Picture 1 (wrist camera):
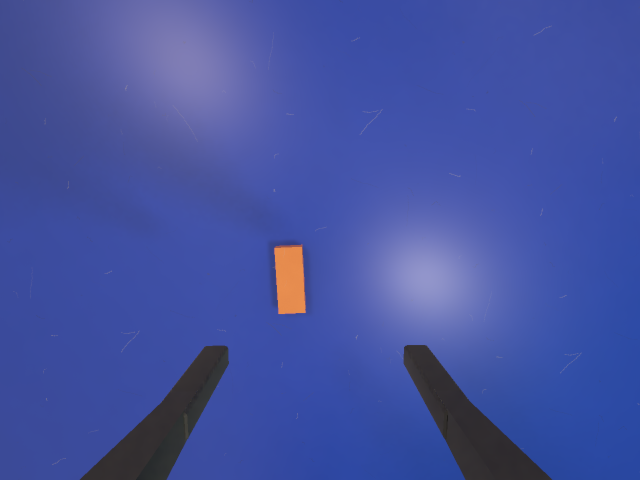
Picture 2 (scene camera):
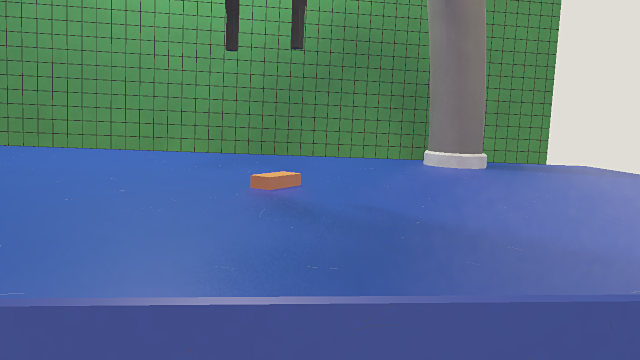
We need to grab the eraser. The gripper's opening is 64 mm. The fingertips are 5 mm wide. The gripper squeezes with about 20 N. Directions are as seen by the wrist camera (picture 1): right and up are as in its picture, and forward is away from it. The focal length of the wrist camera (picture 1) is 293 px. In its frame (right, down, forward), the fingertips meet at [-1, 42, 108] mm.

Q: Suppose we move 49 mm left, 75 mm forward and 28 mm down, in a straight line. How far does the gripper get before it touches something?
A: All the way

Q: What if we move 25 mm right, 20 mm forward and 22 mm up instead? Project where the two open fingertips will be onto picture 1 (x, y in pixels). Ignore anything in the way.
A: [299, 287] and [446, 286]
